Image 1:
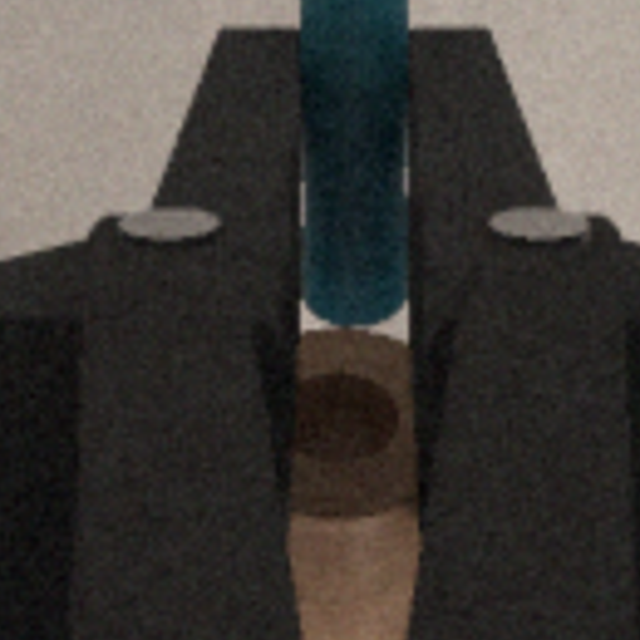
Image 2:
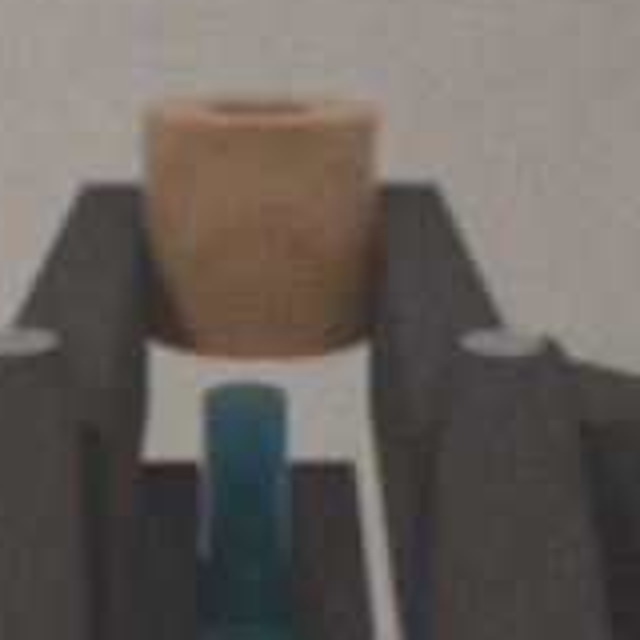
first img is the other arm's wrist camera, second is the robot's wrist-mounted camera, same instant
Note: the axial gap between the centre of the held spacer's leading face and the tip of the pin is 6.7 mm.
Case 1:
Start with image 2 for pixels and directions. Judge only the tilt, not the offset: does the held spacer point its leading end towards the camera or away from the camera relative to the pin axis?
Towards

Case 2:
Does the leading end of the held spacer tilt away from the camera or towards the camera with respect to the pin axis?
Towards
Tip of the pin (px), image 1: (354, 295)
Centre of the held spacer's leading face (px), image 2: (258, 334)
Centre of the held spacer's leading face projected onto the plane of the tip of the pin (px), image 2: (259, 418)
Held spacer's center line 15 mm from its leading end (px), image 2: (259, 133)
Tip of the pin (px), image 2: (244, 397)
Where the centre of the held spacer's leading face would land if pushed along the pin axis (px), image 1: (337, 338)

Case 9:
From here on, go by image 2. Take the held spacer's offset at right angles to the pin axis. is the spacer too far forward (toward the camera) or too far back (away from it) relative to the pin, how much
too far forward, 4.5 mm
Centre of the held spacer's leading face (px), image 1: (337, 417)
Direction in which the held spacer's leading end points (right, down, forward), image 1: [0.01, -0.72, -0.69]
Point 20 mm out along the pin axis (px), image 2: (243, 145)
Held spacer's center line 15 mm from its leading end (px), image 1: (337, 562)
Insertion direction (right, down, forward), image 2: [0.01, 0.93, 0.38]
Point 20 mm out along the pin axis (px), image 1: (354, 519)
